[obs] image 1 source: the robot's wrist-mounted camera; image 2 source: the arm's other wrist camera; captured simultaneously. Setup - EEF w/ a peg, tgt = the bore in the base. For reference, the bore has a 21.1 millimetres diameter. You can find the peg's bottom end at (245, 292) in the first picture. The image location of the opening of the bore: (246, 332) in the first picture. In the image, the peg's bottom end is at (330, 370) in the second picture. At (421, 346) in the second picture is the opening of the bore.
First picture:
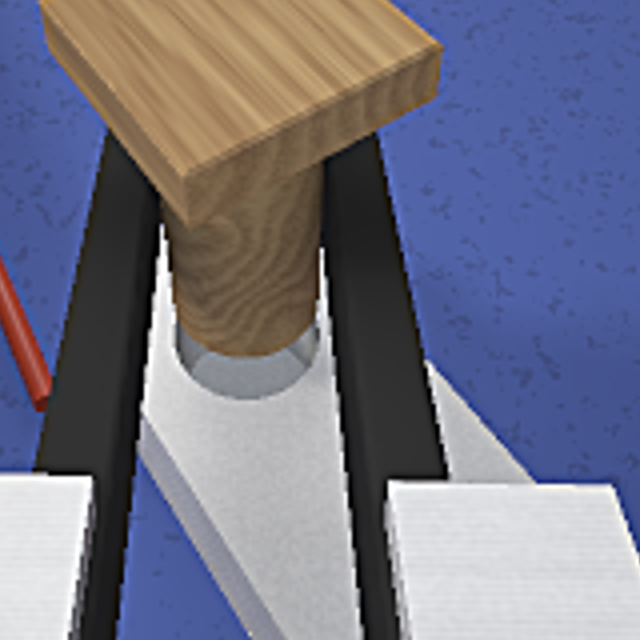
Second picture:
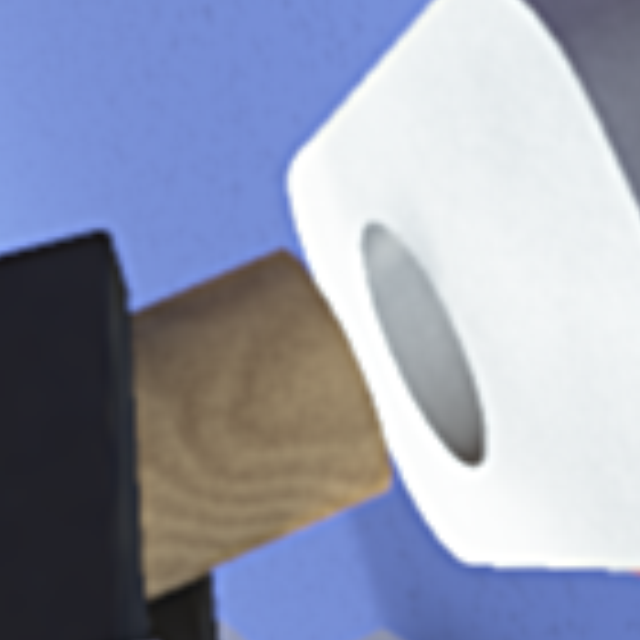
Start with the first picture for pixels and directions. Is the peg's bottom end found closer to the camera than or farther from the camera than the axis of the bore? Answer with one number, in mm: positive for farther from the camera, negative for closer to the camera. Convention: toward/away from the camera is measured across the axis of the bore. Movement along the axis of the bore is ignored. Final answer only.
2

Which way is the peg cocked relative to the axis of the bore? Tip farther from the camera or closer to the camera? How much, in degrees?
0.0 degrees

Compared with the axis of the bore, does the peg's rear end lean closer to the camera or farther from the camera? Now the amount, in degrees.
0.0 degrees

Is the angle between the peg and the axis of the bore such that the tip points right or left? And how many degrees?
0.0 degrees
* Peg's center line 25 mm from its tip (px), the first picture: (240, 179)
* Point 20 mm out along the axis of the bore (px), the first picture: (242, 249)
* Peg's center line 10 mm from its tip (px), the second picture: (215, 421)
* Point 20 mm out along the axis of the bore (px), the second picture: (189, 449)
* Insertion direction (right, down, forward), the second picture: [0.92, -0.38, 0.08]
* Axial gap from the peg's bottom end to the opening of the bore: 7 mm
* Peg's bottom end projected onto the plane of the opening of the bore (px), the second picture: (410, 334)
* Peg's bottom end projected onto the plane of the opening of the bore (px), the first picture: (246, 320)
